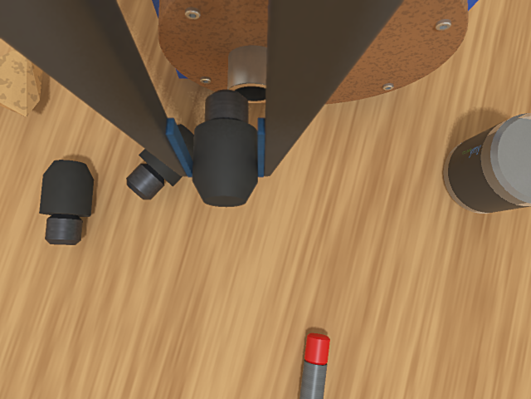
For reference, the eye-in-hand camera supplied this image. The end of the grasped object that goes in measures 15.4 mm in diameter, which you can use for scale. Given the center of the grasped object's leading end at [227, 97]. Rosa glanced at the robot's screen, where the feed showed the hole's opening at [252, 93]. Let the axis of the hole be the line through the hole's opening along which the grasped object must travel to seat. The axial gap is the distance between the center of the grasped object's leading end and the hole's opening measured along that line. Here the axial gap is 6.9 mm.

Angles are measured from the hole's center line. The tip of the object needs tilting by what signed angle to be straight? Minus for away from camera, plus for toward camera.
+8°
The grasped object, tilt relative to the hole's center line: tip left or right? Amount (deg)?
0 deg
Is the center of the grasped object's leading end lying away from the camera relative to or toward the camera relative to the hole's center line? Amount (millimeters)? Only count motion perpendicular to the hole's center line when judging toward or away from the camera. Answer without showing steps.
Toward, 13.6 mm
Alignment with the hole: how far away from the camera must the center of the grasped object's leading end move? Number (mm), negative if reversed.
+13.6
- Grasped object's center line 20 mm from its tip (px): [225, 149]
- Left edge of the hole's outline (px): [232, 93]
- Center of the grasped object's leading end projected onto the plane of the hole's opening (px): [227, 78]
